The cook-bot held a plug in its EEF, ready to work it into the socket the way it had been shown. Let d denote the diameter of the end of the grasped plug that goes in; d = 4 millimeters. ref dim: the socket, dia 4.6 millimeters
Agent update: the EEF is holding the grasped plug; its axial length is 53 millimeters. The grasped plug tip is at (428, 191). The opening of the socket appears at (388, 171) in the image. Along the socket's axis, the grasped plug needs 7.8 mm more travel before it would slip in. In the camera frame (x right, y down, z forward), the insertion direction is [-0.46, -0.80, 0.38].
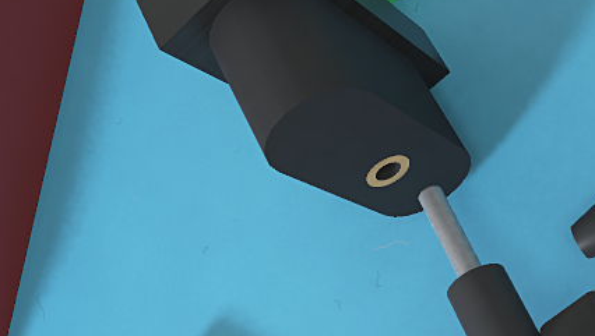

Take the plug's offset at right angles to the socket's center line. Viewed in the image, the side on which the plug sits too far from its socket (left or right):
Right
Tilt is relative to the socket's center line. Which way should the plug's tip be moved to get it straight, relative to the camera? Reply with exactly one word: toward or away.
toward
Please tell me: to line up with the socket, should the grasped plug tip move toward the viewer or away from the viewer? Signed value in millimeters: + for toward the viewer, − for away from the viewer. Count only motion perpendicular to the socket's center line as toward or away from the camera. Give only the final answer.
-1.6
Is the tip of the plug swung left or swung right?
It's swung right.
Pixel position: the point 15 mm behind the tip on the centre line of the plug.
(467, 266)
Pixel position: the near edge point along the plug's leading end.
(426, 187)
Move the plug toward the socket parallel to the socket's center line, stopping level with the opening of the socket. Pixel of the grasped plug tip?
(407, 154)
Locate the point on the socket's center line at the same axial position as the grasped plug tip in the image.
(408, 208)
